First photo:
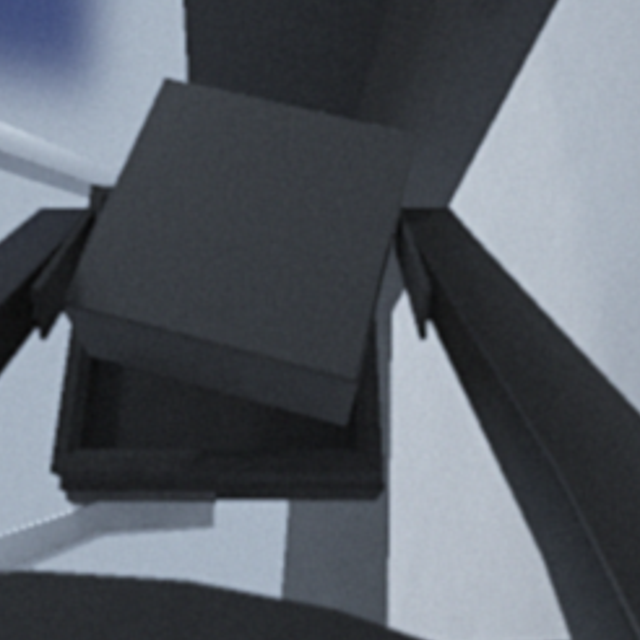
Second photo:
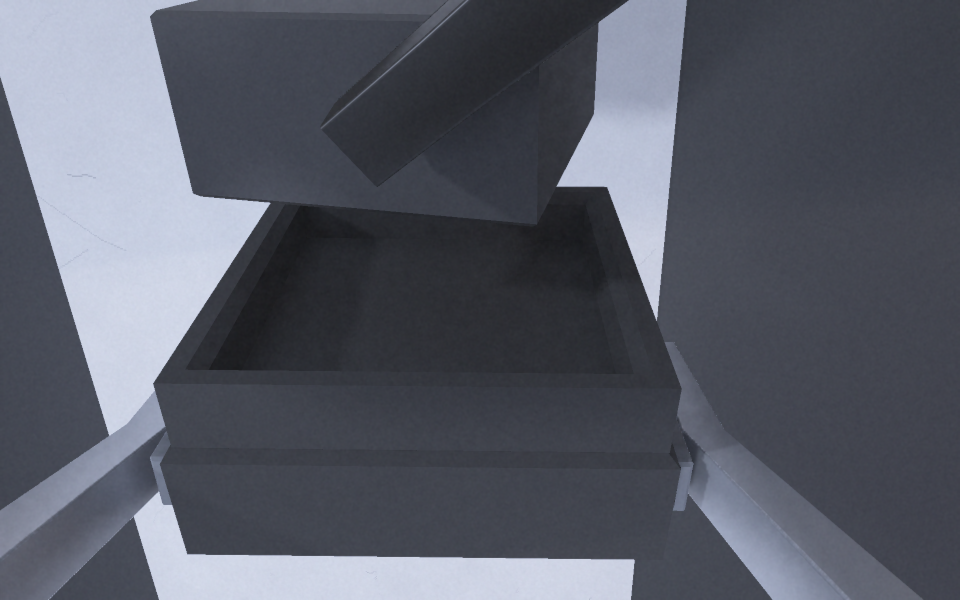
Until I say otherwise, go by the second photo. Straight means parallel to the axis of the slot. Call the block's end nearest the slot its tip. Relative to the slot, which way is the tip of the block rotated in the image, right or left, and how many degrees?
Right, 1.8 degrees

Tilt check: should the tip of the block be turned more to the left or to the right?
left

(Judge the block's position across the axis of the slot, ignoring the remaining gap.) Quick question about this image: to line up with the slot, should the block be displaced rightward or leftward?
It should be displaced rightward.

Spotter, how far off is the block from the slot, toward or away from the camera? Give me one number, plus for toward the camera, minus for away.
-8 mm

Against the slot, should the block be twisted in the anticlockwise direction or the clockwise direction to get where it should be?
anticlockwise

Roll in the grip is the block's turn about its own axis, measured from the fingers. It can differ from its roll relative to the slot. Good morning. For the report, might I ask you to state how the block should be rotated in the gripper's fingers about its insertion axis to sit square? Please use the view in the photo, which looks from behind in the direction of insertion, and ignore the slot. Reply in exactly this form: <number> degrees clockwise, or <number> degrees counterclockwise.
15.3 degrees counterclockwise

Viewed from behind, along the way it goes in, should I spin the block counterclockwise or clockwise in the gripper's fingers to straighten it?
counterclockwise
